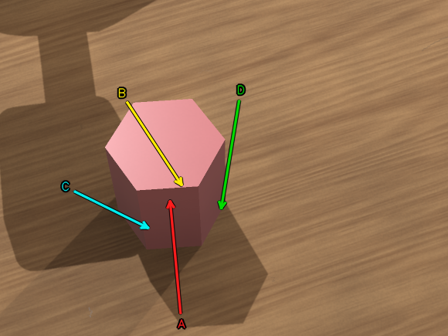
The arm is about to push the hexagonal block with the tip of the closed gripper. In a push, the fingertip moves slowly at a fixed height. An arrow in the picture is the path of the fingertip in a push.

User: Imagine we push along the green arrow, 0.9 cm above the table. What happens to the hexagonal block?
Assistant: It slides, and turns clockwise by about 25° (seen from above).

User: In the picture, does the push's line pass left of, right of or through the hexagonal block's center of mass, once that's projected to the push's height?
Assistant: Right of it

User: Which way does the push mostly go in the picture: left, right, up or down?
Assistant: down
